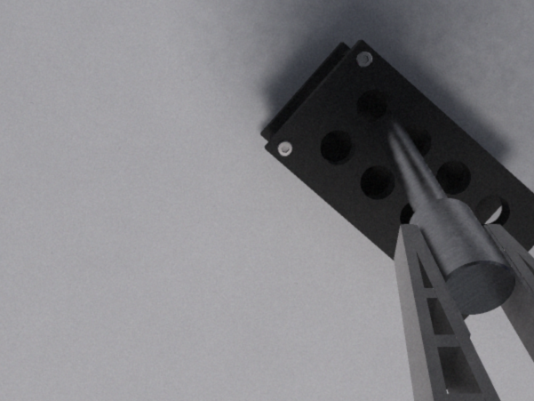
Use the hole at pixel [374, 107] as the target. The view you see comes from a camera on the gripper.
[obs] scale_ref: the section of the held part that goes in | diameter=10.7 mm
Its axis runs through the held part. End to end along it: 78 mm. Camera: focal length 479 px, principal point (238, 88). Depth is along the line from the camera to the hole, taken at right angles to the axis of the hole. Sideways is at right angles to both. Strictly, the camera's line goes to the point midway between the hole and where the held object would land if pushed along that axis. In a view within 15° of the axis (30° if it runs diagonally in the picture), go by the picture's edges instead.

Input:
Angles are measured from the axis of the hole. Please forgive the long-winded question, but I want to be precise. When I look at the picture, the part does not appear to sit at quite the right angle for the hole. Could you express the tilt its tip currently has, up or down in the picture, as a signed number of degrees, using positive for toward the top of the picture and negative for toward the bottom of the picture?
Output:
+20°

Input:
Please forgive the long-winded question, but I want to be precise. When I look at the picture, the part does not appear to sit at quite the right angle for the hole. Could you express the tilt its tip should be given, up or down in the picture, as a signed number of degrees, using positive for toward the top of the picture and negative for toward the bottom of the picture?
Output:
-20°

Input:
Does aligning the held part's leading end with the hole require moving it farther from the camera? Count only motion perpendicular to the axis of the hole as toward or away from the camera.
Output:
No

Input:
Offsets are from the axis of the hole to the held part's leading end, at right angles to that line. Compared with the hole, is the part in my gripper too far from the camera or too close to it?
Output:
It's too far from the camera.

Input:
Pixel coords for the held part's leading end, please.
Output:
(387, 126)

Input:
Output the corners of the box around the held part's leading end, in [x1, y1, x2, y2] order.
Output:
[373, 114, 401, 138]

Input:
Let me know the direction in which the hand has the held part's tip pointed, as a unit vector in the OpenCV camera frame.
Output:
[0.00, -0.43, 0.90]

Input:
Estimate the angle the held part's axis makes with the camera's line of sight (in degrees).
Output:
34 degrees

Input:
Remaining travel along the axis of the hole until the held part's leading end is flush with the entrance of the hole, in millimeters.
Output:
5 mm

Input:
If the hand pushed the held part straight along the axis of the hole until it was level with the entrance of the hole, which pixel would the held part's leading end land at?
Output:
(383, 125)

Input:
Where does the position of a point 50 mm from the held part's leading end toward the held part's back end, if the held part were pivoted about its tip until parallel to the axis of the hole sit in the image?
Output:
(443, 153)

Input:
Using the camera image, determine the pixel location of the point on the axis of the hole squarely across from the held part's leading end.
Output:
(377, 108)
